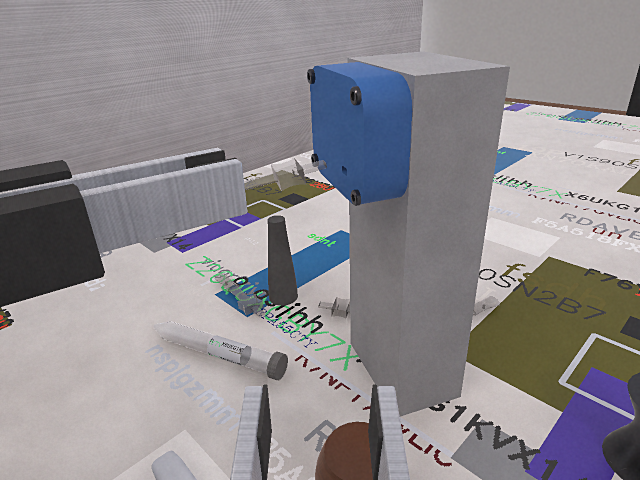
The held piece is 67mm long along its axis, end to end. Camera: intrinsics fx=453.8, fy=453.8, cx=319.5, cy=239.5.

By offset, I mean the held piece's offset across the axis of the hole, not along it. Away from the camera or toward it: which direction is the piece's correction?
Toward the camera.
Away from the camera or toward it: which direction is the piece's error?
Away from the camera.
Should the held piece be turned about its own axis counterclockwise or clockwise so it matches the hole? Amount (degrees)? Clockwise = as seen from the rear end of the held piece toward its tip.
Can't tell exactly from this view: somewhere between 5° clockwise and 32° counterclockwise. I'd look again from closer, or from another side.
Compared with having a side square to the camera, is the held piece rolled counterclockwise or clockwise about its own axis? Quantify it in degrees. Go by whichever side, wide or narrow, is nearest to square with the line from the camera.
Unclear from this view: somewhere between 34° clockwise and 3° counterclockwise. I'd look again from closer, or from another side.
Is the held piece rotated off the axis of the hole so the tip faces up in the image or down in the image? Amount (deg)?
6° up
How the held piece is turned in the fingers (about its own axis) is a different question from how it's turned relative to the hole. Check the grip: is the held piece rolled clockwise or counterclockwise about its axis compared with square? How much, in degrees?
Hard to tell from this view: probably between 4° clockwise and 33° counterclockwise. A closer look or another angle would help.
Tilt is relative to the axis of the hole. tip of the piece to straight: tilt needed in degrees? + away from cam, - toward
+5°
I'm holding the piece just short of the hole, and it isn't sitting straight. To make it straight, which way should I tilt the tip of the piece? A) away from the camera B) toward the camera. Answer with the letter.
A
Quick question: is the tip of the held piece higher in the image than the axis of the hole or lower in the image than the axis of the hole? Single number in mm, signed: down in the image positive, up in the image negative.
-4.1
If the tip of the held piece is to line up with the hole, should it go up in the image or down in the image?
Down
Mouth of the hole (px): (344, 170)
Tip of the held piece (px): (325, 164)
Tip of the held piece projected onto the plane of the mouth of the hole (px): (341, 161)
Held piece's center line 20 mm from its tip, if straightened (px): (279, 170)
